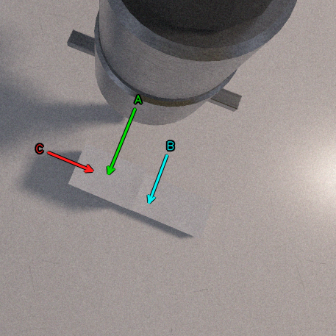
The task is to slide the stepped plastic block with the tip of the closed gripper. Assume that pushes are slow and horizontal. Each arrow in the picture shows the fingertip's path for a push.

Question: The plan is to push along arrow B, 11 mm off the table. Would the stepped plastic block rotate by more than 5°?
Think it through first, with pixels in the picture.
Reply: The push goes from (166, 155) to (149, 202).
In the picture, it goes mostly down.
The center of mass is at (125, 185).
The push's line passes right of the center of mass.
Pushing down, right of the center of mass, turns it clockwise.
Answer: Yes.
